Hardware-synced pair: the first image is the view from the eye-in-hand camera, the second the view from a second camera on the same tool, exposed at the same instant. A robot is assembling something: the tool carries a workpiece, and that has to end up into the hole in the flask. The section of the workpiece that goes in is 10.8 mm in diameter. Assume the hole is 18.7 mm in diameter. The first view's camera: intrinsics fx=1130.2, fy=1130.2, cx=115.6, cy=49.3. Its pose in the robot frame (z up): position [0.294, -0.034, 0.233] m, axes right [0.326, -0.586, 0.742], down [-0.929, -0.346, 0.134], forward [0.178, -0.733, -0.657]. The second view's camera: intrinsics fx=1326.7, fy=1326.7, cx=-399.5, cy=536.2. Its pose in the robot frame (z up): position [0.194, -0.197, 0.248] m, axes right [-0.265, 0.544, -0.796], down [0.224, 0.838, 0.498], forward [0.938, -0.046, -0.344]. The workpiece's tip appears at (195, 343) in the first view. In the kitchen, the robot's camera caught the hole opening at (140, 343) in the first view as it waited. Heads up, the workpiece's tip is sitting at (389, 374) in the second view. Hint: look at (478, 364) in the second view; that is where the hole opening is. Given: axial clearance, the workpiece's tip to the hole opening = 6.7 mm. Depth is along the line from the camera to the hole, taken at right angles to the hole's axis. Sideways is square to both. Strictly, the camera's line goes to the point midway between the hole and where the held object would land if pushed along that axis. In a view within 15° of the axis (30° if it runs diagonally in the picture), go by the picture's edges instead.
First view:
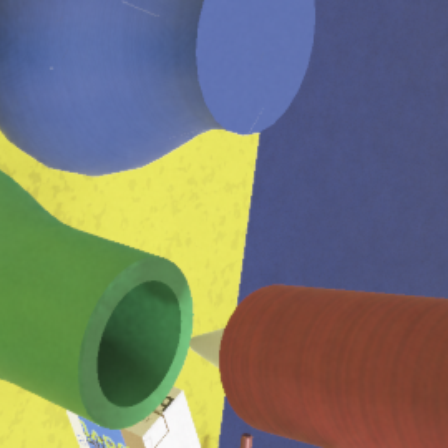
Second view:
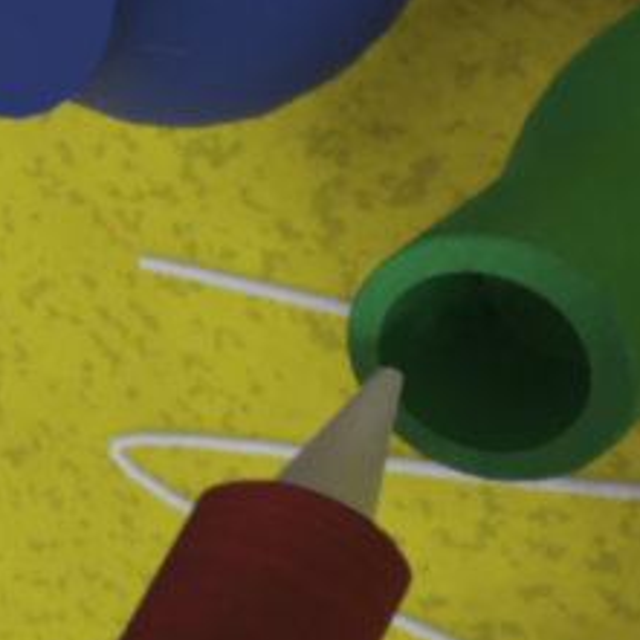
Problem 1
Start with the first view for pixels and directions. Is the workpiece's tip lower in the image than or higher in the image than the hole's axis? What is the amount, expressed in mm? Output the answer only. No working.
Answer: Higher, 2.9 mm
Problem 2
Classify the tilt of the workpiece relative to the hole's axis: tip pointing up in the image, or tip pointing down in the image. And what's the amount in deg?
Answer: Down, 6°
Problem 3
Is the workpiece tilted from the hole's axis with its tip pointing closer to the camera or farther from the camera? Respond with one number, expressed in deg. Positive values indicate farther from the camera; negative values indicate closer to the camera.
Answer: 23
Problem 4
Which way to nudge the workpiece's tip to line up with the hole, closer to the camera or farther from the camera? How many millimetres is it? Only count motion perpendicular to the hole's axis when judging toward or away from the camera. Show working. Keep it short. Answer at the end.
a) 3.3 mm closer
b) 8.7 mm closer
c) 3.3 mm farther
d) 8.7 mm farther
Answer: The first view: tip at (195, 343), hole at (140, 343)
The second view: tip at (389, 374), hole at (478, 364)
Let g be the gap along the axis, d the offset away from the first view's camera, and s the offset downward in the first view
s ≈ -2.9 mm
In the first view it looks 7.4 mm out along the axis: 0.81 g + 0.59 d + 0.01 s = 7.4
In the second view it looks -4.1 mm across the axis (down is positive): -0.95 d + 0.32 s = -4.1
Solving: g = 6.7 mm, d = 3.3 mm
=> a
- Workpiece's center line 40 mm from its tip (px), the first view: (389, 377)
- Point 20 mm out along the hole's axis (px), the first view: (253, 389)
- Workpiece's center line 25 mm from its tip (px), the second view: (271, 594)
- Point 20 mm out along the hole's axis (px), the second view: (348, 467)
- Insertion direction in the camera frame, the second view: [0.80, -0.50, 0.34]
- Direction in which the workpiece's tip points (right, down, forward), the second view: [0.55, -0.81, 0.21]
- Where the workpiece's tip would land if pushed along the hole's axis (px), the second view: (431, 342)
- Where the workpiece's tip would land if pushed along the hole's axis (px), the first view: (160, 329)
